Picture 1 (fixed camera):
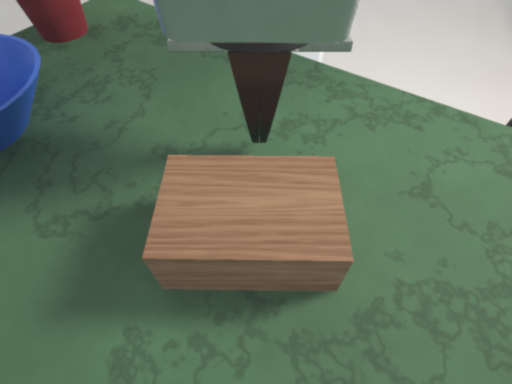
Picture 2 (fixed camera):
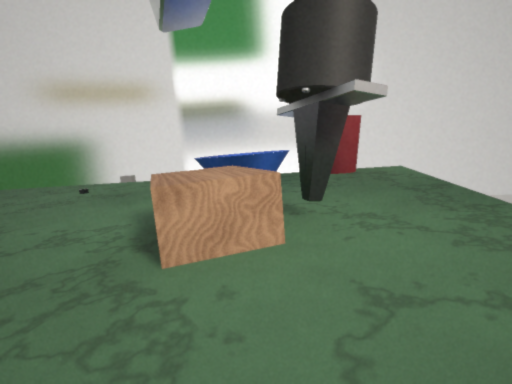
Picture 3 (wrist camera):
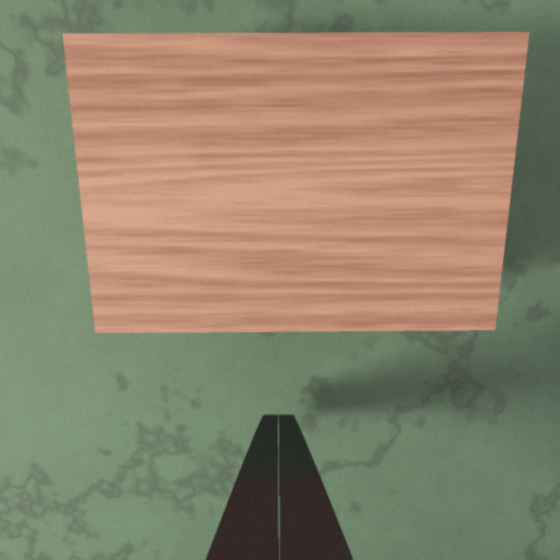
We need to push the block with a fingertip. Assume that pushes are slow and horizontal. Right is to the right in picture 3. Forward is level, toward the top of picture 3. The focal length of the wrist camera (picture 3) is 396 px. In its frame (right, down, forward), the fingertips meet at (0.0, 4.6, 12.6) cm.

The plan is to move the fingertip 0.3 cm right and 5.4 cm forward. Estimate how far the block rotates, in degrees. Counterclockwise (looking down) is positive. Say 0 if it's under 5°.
0
